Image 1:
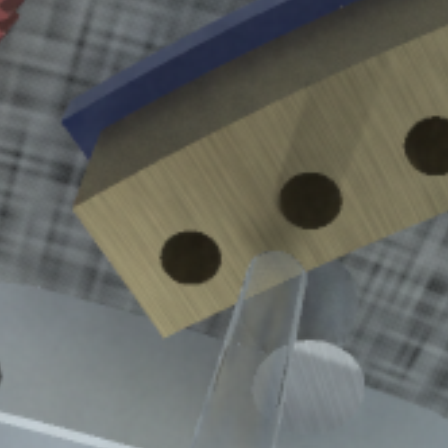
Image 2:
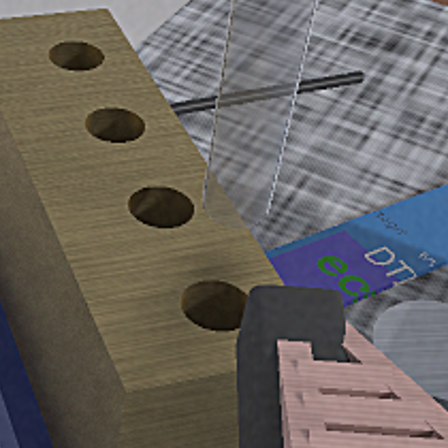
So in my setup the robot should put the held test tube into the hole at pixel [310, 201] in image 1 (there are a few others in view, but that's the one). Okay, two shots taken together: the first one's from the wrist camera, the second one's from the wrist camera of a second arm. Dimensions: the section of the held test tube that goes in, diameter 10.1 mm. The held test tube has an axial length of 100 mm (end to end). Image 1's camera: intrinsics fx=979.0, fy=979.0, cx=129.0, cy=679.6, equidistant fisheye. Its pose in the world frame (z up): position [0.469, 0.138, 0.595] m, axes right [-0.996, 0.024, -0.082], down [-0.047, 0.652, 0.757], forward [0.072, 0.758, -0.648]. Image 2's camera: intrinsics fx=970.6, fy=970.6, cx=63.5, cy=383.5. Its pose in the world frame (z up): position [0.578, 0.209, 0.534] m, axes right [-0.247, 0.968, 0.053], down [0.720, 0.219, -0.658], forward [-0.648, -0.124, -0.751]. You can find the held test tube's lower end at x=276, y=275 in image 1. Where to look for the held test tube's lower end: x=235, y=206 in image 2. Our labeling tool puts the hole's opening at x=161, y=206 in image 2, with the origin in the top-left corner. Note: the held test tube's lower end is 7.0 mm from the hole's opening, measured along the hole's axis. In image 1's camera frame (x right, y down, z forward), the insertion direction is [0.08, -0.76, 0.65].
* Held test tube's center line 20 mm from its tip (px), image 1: x=263, y=327
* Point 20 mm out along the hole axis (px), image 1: x=320, y=248
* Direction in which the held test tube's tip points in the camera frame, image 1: [0.22, -0.72, 0.65]
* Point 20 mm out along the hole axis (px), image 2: x=178, y=97
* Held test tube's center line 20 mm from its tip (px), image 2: x=255, y=99
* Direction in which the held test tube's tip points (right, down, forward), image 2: [0.01, 0.56, 0.83]
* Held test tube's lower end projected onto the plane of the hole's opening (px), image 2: x=226, y=242
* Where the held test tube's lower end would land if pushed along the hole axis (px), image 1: x=275, y=258

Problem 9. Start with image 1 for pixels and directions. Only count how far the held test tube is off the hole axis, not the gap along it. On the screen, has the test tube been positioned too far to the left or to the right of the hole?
It has been positioned too far to the left.

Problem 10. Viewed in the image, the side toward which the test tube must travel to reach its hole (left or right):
Right

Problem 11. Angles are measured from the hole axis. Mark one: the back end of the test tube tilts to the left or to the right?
left

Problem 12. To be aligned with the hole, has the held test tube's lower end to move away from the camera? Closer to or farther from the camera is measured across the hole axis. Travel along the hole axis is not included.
No

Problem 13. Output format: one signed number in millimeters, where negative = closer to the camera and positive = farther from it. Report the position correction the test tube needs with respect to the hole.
-10.2

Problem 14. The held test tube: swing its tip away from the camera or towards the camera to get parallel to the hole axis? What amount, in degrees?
3° towards

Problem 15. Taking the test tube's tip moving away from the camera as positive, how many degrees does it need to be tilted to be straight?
-3°

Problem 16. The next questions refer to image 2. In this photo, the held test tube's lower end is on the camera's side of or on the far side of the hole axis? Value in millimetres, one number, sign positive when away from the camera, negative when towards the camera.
-5.8

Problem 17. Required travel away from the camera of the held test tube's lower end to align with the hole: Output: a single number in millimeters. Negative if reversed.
5.8
